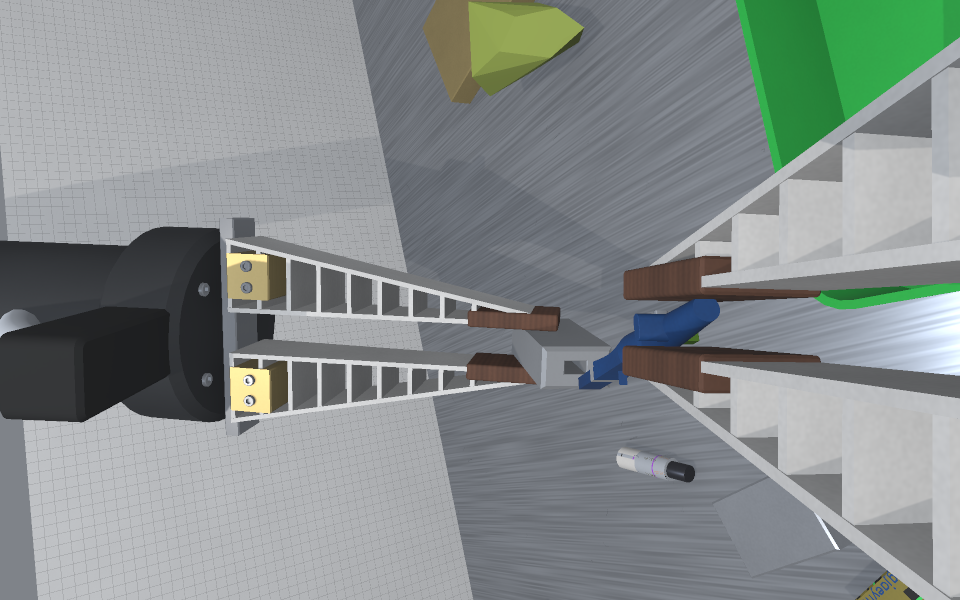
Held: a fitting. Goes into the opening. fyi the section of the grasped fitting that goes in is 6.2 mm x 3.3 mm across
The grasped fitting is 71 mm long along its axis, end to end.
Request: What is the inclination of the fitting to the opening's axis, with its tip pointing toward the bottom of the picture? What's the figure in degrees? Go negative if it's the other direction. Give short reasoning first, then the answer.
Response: Tip at (588, 383)
50 mm back along its center line: (659, 338)
If it were straight, that would be at (659, 449)
The difference has a component of 103.5 px toward the top of the picture
At about 4.6 px/mm, that's 103.5 / 4.6 = 22.5 mm
Its rear end leans asin(22.5 / 50) = 27° that way, so its tip points toward the bottom of the picture
=> 27
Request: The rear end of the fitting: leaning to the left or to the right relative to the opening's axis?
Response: Right
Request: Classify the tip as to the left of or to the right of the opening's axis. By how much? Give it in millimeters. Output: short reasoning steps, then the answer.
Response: Tip at (588, 383), opening at (575, 367)
Gap along the axis ≈ 19.8 mm
Pushed straight in, it lands at (570, 366)
Its miss has a component of 5.6 px to the left
Scale that way ≈ 3.09 px/mm
Offset = 5.6 / 3.09 = 1.8 mm
=> Left, 1.8 mm
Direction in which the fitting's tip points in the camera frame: [-0.14, 0.32, 0.94]
